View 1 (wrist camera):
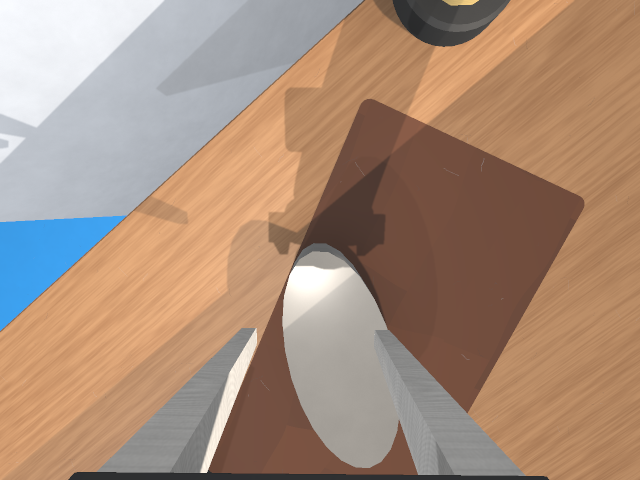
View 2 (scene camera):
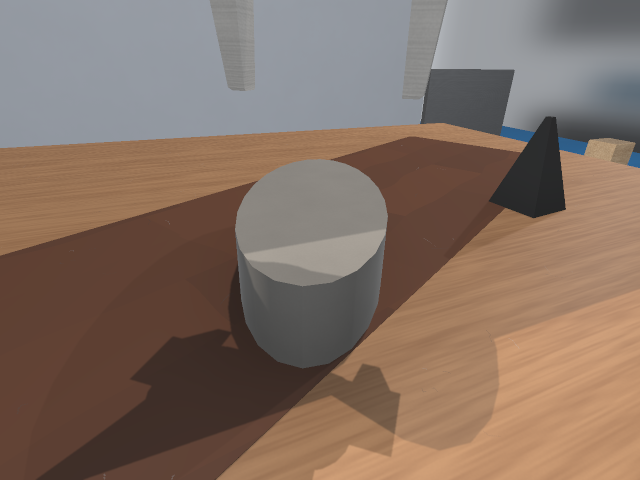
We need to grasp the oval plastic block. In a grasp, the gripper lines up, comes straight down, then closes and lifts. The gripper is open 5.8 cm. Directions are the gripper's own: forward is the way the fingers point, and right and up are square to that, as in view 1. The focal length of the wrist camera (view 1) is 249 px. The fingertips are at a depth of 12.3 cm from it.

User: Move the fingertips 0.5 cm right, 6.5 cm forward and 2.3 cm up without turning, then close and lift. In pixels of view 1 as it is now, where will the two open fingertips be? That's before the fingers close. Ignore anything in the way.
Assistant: (284, 260) and (362, 262)

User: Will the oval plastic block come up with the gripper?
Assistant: No.
